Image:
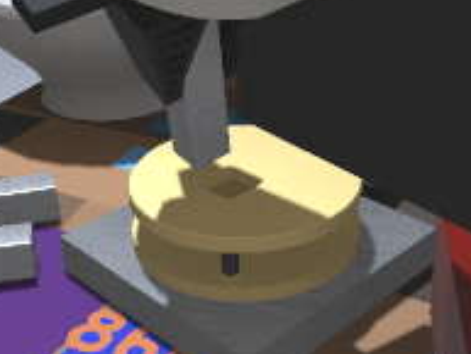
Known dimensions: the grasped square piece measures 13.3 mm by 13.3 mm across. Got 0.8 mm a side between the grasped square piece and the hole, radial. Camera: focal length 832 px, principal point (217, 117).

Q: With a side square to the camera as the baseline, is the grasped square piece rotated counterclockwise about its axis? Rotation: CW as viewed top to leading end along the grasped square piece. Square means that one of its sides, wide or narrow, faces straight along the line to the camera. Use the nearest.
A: Yes
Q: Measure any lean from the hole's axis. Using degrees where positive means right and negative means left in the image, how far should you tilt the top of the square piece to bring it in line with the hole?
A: 2.6°
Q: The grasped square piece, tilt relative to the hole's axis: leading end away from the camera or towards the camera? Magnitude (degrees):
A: 9.7° away
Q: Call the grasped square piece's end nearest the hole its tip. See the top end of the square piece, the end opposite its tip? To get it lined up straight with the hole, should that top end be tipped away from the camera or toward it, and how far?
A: Away from the camera, 9.7 degrees.
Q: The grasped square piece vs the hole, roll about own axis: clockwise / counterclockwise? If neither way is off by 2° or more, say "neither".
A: Clockwise
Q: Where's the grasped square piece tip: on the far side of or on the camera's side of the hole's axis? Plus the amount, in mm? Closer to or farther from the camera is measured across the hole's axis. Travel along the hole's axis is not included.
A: 8.4 mm to the far side
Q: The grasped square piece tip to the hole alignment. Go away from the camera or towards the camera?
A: Towards
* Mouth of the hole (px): (229, 181)
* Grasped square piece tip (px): (201, 150)
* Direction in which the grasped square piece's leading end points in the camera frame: [0.09, 0.82, 0.56]
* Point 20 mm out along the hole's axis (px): (226, 120)
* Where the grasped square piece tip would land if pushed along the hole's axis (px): (202, 169)
